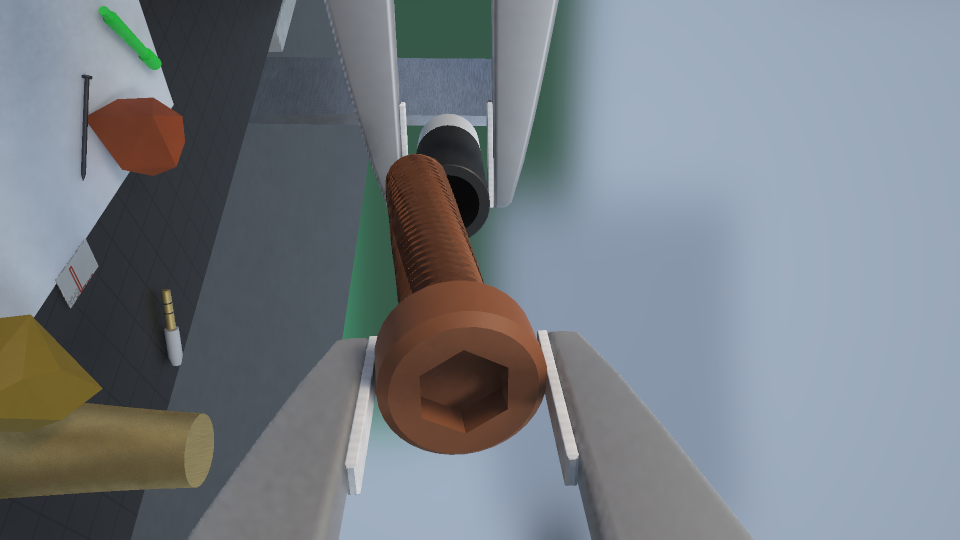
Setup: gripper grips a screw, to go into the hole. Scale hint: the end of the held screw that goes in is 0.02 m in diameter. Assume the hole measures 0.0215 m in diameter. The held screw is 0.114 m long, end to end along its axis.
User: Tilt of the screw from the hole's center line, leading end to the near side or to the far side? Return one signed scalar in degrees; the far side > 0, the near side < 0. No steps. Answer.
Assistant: -3
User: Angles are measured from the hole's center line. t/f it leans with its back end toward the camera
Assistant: false
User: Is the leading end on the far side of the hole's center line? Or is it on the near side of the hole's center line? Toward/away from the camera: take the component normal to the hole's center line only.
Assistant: Near side
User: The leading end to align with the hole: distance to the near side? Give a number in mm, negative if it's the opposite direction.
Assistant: -13
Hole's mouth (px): (449, 204)
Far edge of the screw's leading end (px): (414, 209)
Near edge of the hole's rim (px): (451, 175)
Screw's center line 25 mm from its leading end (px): (422, 211)
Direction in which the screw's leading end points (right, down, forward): [-0.16, -0.44, 0.89]
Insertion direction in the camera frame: [-0.04, -0.38, 0.92]
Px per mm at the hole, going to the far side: 2.7
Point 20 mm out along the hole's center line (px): (449, 222)
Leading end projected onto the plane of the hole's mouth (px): (418, 165)
